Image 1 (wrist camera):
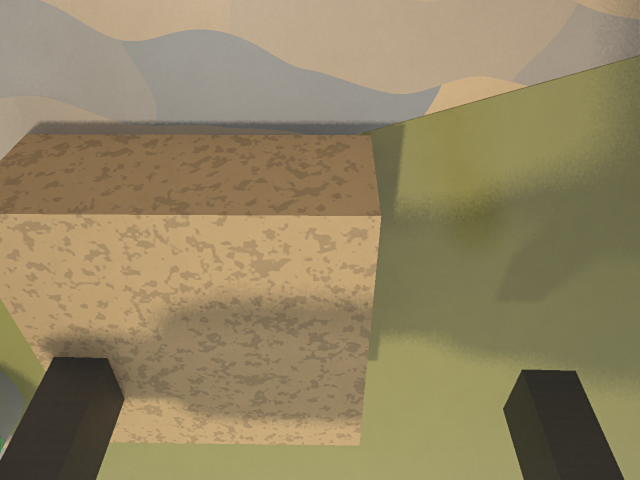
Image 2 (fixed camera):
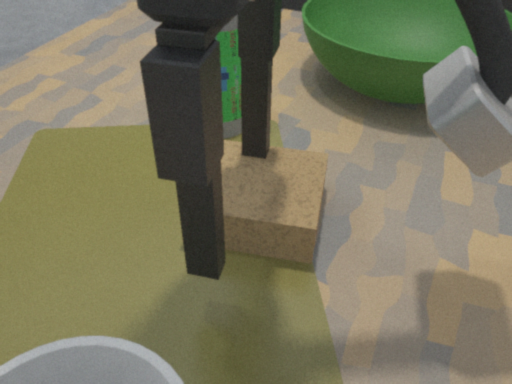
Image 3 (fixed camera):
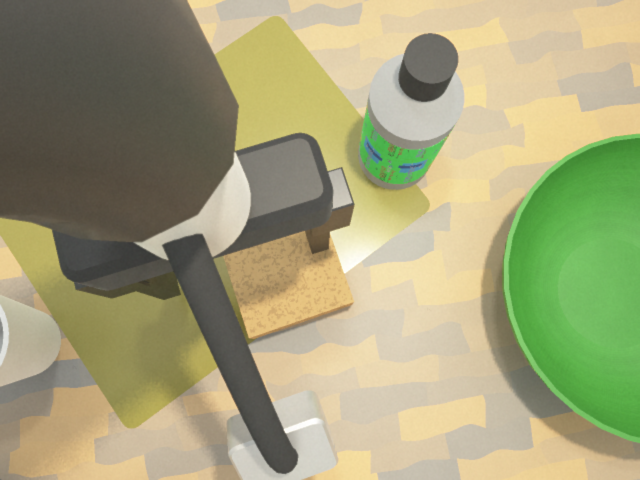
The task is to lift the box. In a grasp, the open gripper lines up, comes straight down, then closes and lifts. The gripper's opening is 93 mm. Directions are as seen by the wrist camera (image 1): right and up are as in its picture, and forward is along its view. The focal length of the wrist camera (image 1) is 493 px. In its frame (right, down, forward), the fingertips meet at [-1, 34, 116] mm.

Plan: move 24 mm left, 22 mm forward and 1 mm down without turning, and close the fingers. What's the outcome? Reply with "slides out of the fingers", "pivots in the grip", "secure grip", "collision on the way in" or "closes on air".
secure grip

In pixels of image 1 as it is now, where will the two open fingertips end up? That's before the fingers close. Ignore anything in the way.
[62, 359] and [395, 368]
